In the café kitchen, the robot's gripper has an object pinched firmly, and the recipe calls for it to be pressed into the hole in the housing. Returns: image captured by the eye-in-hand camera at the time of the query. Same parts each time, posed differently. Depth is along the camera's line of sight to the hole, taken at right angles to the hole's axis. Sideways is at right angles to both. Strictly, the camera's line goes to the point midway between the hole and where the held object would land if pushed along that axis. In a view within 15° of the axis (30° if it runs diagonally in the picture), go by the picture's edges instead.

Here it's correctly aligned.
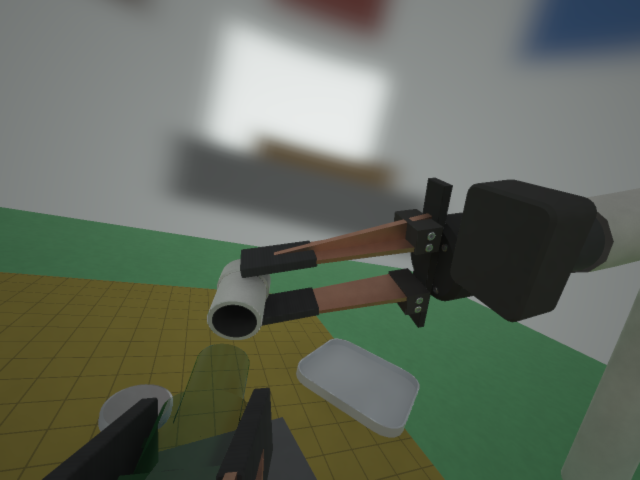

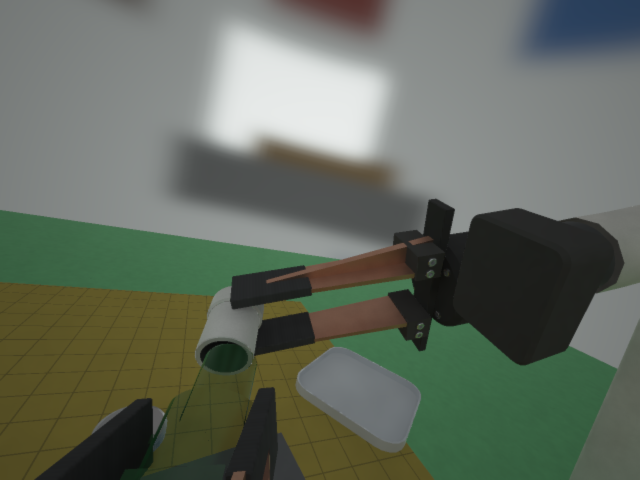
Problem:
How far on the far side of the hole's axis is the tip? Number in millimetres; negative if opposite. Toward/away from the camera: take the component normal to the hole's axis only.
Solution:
-11
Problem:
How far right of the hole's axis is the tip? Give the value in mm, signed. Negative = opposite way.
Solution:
4
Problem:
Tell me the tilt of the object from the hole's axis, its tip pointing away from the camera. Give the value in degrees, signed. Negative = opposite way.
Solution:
1
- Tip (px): (231, 361)
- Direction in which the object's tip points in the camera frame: [-0.03, -0.45, 0.89]

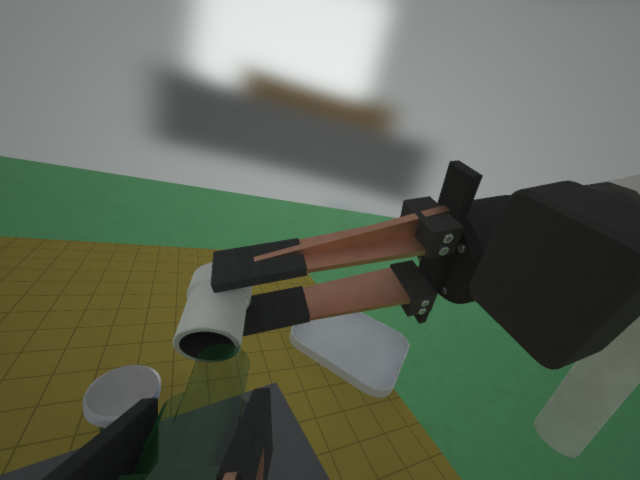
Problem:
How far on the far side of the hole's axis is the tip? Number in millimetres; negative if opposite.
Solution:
6
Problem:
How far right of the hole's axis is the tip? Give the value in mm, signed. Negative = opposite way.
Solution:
8
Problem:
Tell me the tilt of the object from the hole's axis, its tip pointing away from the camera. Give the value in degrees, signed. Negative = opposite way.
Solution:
10
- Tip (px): (224, 360)
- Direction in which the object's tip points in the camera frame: [-0.07, -0.47, 0.88]

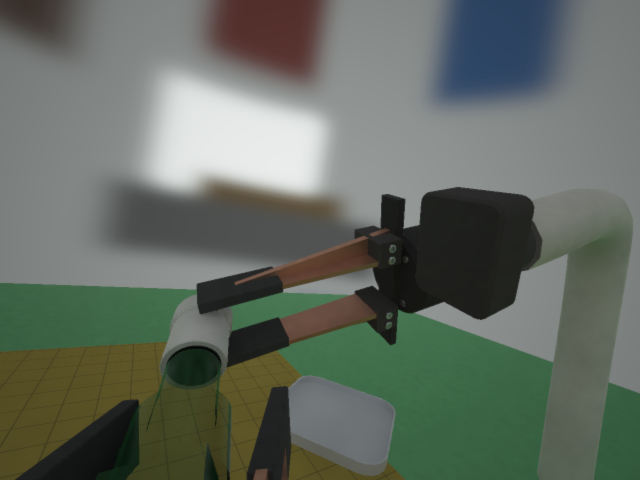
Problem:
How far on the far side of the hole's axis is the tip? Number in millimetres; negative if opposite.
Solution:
0
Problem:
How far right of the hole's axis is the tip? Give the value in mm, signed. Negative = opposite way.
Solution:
0
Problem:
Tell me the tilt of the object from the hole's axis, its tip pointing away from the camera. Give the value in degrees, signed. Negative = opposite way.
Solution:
0
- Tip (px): (193, 368)
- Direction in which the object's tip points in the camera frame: [-0.27, -0.35, 0.90]

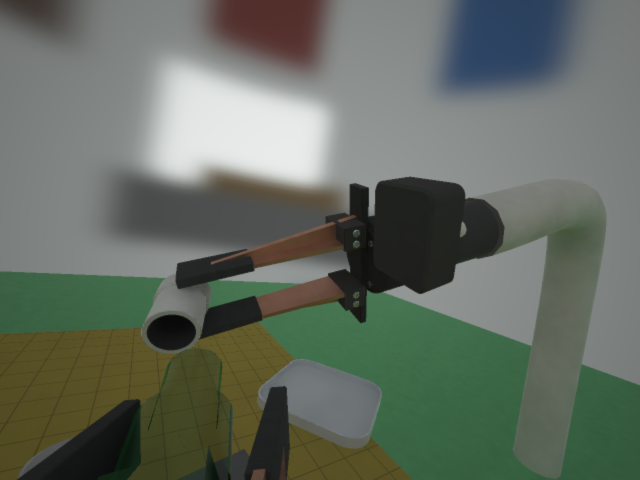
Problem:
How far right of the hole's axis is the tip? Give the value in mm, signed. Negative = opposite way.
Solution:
15
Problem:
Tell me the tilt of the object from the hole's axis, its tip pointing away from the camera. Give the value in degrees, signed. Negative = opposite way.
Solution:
0
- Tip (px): (195, 367)
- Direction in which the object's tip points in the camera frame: [-0.25, -0.37, 0.89]

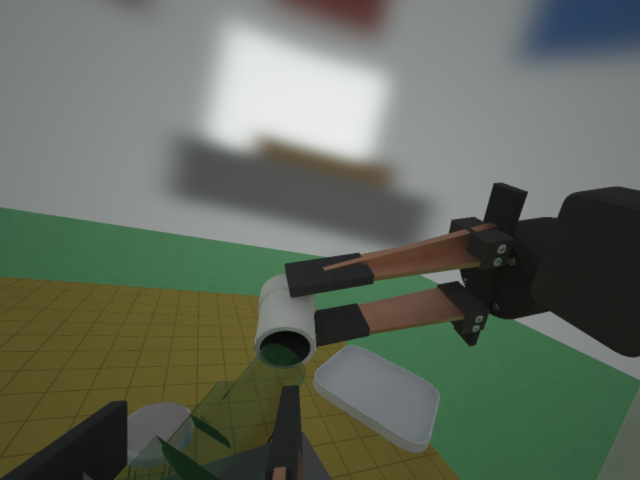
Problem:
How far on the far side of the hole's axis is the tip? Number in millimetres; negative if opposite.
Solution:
2
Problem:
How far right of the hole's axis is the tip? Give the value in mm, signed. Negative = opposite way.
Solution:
0
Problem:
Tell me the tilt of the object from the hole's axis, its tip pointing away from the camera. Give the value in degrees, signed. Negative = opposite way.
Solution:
-4
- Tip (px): (284, 362)
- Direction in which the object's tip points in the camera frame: [0.43, -0.44, 0.79]

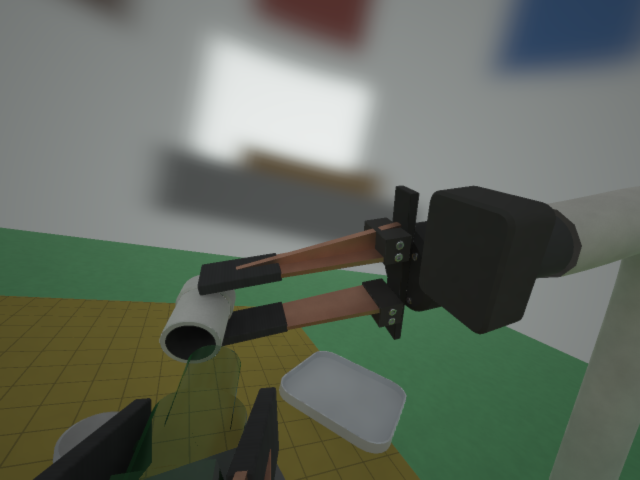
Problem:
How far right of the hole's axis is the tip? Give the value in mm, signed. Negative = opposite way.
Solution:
13
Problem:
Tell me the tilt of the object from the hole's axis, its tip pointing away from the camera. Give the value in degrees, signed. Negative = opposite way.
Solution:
0
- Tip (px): (215, 362)
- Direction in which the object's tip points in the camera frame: [-0.12, -0.44, 0.89]

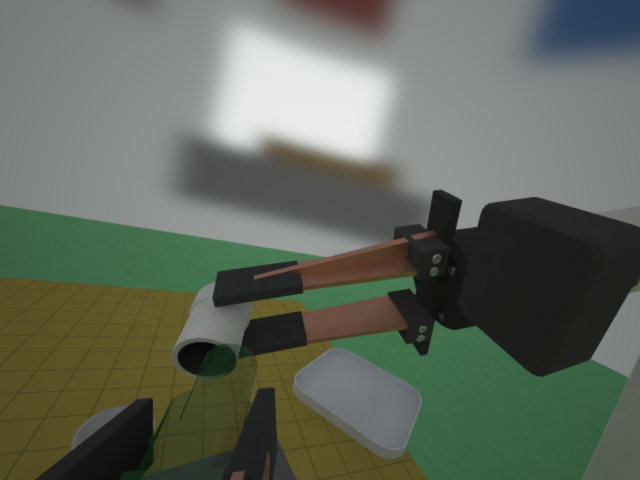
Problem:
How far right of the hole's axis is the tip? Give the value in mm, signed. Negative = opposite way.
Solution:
12
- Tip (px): (232, 360)
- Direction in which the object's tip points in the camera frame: [-0.01, -0.47, 0.88]
